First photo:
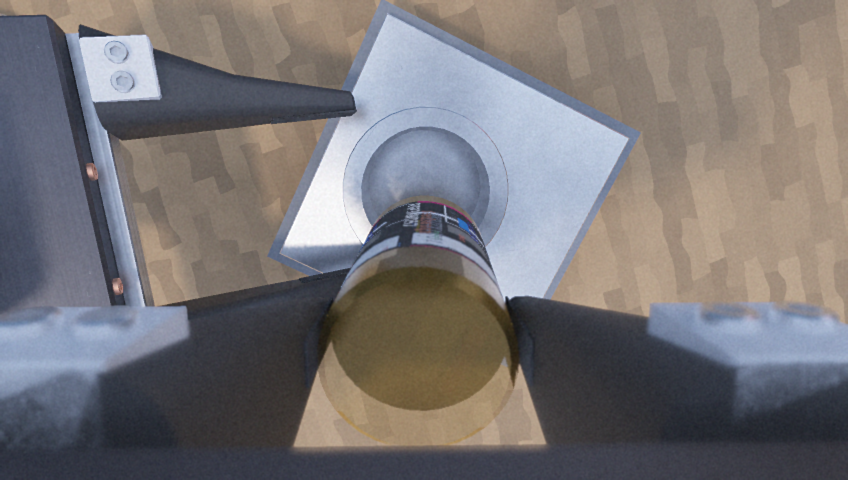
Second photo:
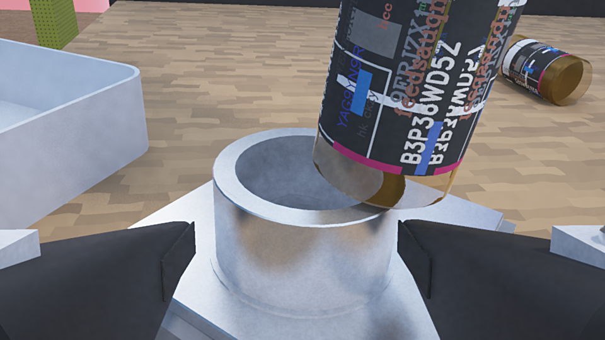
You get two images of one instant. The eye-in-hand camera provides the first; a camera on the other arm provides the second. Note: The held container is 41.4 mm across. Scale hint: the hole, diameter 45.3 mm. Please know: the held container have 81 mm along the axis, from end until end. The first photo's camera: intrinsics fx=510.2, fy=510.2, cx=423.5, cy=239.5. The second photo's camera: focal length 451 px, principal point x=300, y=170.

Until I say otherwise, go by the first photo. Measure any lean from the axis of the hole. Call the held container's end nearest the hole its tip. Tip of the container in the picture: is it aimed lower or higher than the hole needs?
higher
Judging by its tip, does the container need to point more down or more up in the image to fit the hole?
down
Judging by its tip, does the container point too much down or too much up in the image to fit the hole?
up
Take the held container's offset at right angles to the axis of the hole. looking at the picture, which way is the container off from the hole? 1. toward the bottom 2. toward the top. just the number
1
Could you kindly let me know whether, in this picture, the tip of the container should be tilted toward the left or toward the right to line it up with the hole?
The tip should be tilted toward the left.
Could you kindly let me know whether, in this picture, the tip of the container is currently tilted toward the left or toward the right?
The tip is tilted toward the right.
